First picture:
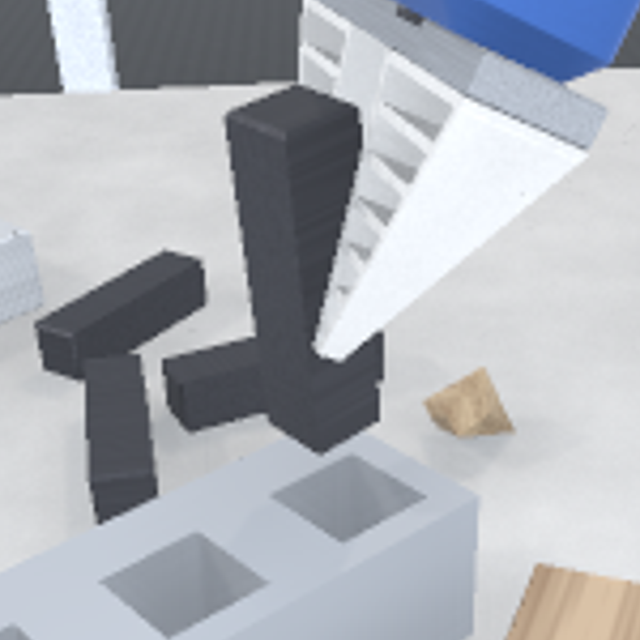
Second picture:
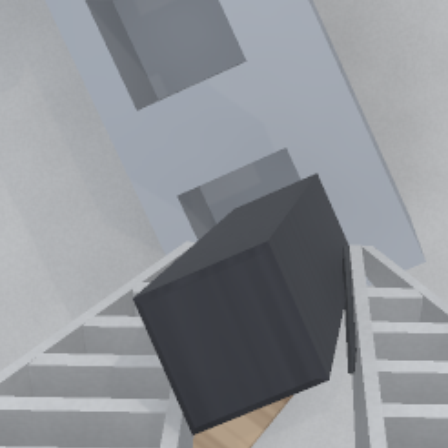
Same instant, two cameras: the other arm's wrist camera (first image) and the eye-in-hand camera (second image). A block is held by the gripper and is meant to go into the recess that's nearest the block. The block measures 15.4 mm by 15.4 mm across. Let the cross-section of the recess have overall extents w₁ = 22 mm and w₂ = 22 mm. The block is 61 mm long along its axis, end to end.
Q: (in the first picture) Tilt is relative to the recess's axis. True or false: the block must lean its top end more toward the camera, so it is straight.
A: False
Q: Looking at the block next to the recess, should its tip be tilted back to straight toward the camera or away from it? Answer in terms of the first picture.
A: Its tip should be tilted back toward the camera.
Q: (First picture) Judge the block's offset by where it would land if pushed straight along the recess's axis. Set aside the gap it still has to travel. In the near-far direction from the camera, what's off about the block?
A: It's too far from the camera.
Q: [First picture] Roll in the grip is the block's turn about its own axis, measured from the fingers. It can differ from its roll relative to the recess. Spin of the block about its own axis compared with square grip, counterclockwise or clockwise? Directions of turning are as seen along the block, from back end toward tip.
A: counterclockwise
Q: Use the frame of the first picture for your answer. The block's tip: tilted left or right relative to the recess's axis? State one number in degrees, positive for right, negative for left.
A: 3
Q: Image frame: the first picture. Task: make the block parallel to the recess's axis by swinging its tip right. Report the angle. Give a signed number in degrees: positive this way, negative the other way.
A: -3
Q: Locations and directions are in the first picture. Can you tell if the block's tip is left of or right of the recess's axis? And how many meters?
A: left, 0.0039 m
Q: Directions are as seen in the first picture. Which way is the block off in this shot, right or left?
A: It's off to the left.
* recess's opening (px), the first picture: [347, 496]
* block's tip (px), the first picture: [324, 425]
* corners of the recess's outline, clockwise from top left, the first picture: [268, 495], [352, 453], [427, 497], [342, 543]
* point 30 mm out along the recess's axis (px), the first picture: [342, 357]
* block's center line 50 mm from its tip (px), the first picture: [298, 174]
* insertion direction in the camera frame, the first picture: [0.03, 0.77, 0.63]
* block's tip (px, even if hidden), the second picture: [294, 232]
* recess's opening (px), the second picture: [256, 226]
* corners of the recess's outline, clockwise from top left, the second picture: [176, 195], [286, 147], [335, 256], [227, 303]
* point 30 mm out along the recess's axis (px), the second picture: [238, 274]
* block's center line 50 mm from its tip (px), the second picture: [246, 312]
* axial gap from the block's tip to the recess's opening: 0.0121 m
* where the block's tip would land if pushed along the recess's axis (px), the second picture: [297, 215]
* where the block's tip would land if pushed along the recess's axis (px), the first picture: [327, 477]
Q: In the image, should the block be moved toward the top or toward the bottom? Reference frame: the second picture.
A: Bottom
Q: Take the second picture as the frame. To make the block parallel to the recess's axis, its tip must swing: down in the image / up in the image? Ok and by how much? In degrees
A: up, 4 degrees
